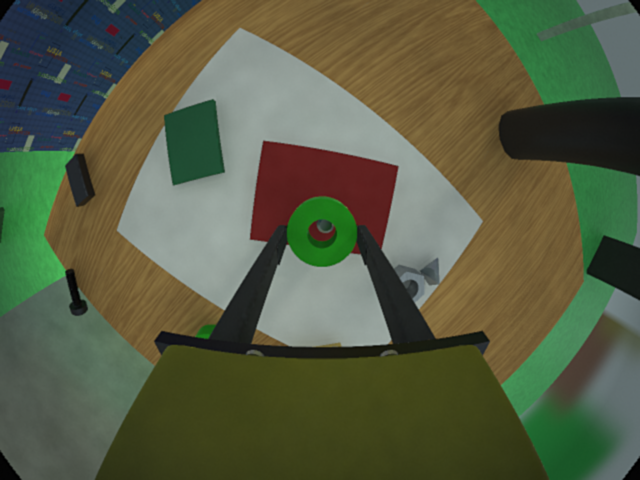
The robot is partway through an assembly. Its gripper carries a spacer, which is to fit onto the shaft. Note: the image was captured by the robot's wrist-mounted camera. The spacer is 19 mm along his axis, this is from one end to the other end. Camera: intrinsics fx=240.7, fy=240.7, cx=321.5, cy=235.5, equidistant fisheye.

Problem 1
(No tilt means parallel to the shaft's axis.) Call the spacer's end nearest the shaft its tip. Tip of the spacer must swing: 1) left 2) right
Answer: 1
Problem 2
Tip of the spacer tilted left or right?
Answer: Right
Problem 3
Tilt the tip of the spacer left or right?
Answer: Left
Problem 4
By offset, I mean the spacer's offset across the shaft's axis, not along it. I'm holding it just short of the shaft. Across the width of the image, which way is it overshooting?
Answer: To the left.
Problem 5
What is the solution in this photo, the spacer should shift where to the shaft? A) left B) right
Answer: B
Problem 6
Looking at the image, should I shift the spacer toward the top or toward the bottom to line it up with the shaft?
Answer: Shift it toward the top of the image.
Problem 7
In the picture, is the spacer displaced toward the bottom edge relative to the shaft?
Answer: Yes
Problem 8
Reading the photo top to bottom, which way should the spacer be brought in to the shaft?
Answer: Toward the top
